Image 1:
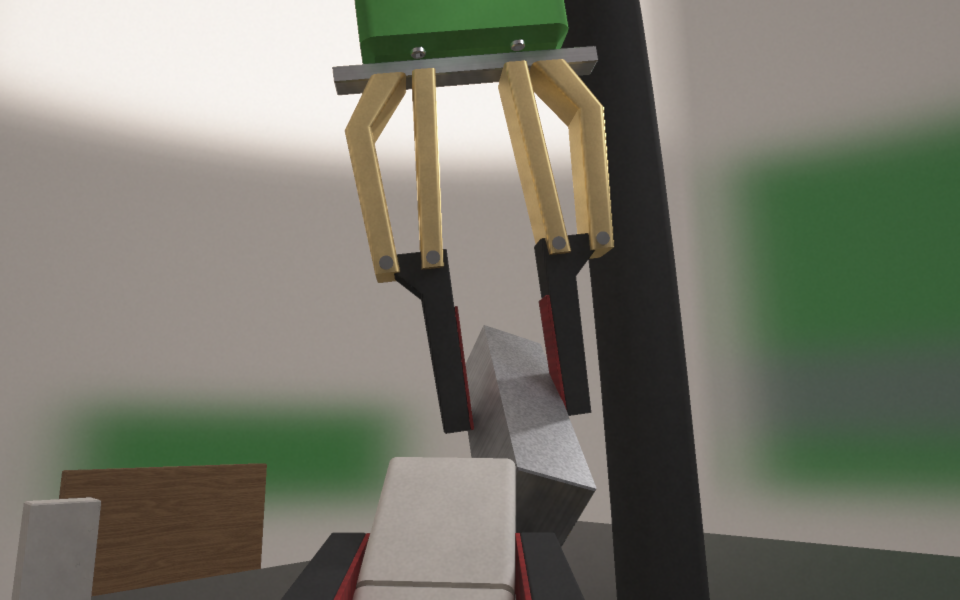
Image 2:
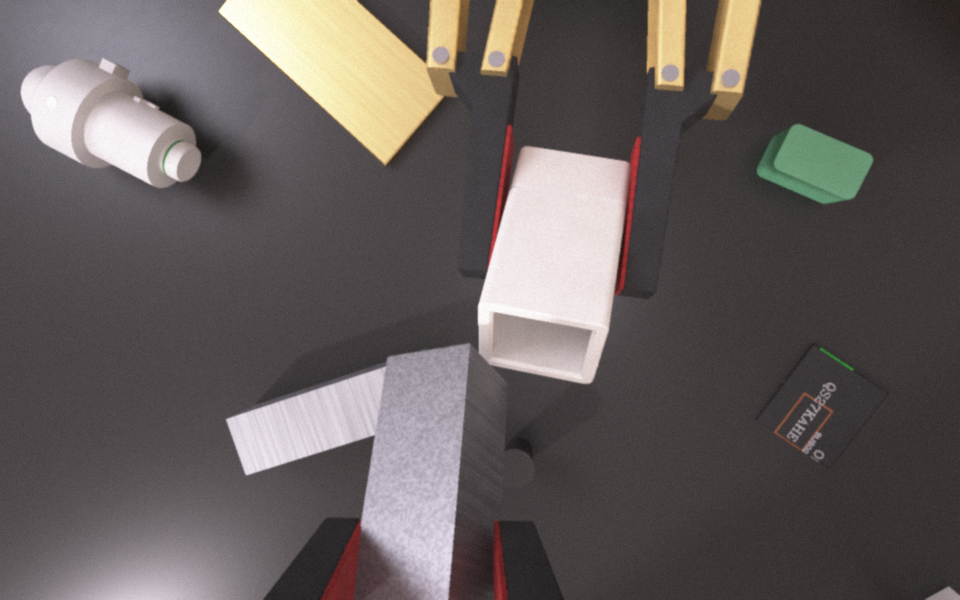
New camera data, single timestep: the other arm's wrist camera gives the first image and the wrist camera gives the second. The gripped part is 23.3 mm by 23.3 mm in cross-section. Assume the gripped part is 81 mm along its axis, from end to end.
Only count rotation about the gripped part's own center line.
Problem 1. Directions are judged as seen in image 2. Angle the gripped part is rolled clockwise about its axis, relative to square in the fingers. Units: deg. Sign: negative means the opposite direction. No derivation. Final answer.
-26
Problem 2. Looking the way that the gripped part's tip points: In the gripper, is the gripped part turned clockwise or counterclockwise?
counterclockwise
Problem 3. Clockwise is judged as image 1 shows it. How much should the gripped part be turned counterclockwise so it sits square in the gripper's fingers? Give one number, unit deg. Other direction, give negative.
26
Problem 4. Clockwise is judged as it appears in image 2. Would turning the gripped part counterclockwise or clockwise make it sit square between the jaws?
clockwise
